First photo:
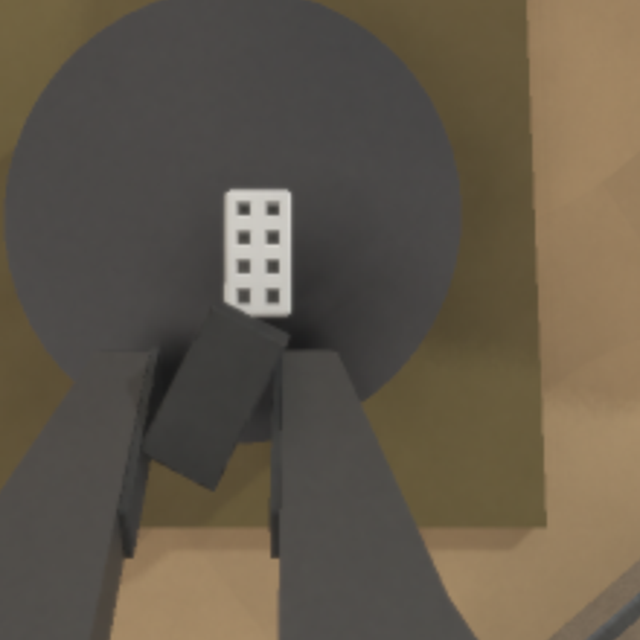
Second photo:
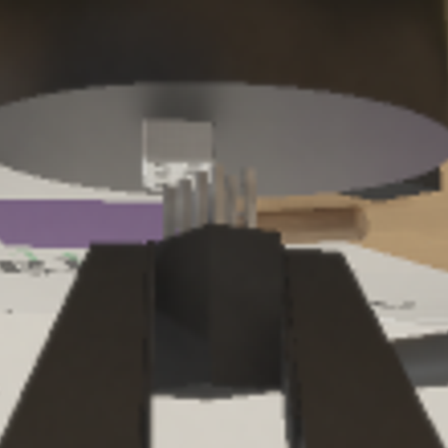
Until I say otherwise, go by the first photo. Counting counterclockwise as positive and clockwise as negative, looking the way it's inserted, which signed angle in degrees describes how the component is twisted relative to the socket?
-27°
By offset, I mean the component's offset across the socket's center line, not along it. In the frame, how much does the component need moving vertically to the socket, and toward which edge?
14.1 mm, toward the top edge
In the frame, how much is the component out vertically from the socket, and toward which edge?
14.1 mm, toward the bottom edge
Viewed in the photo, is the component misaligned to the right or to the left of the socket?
Left
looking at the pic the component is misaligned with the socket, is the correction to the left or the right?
to the right
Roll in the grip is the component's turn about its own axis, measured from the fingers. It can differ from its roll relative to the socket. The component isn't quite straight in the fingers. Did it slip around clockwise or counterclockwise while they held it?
It slipped around clockwise, 27 degrees.
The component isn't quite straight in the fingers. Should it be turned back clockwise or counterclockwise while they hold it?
It should be turned back counterclockwise, 27 degrees.
